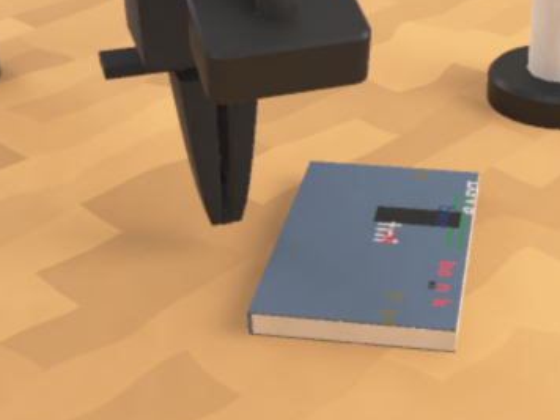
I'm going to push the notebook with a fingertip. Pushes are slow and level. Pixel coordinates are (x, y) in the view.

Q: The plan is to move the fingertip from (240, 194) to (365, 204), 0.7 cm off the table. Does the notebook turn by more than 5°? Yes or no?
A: Yes
